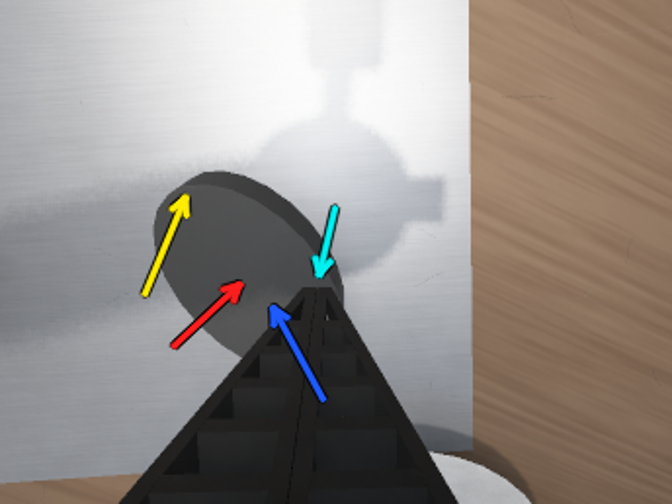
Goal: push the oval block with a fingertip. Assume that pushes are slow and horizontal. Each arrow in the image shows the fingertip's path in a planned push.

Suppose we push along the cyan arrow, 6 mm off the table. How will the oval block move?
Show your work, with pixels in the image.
The push goes from [335, 207] to [319, 274].
In the image, it goes mostly down.
The center of mass is at [256, 270]. Projected to the push's height, it's at [259, 263].
The push's line passes right of the center of mass.
Pushing down, right of the center of mass, turns it clockwise.
Answer: It slides, and turns clockwise by about 25° (seen from above).
